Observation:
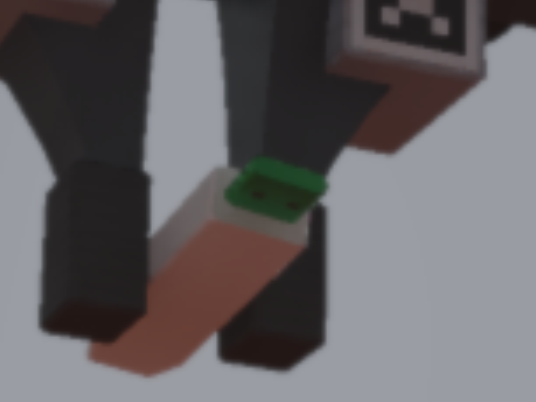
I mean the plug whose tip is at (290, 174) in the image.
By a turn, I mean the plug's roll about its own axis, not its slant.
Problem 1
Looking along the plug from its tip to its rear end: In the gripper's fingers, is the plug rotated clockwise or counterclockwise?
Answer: clockwise
